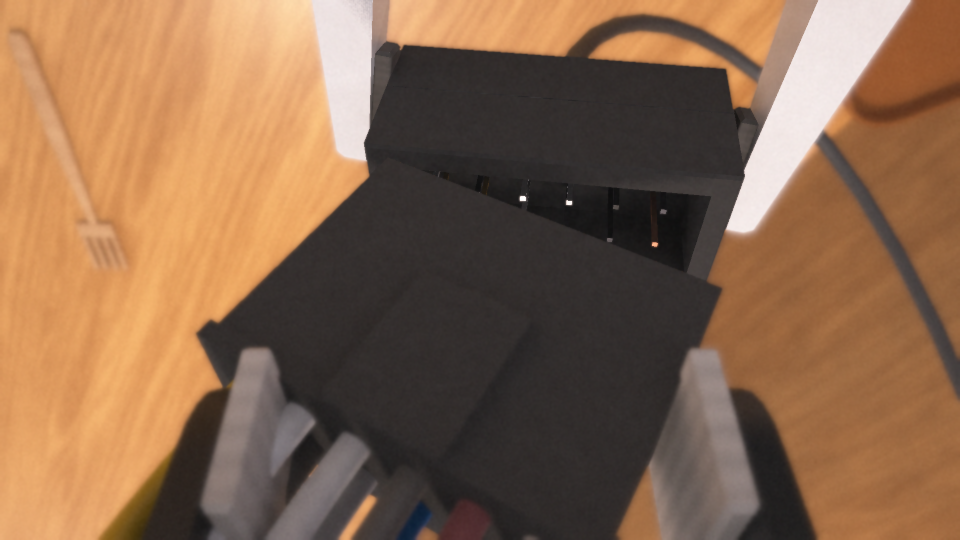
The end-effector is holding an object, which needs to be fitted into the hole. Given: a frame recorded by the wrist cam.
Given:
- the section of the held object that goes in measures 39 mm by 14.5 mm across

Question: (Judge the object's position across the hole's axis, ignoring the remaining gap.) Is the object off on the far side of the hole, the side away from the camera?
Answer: No

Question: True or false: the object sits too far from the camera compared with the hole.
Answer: False

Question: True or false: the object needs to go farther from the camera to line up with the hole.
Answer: True

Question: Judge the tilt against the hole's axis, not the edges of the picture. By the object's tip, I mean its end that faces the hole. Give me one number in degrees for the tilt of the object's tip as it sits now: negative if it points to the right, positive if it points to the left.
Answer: -22°

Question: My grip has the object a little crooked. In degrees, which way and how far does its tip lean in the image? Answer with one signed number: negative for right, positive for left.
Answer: -22°
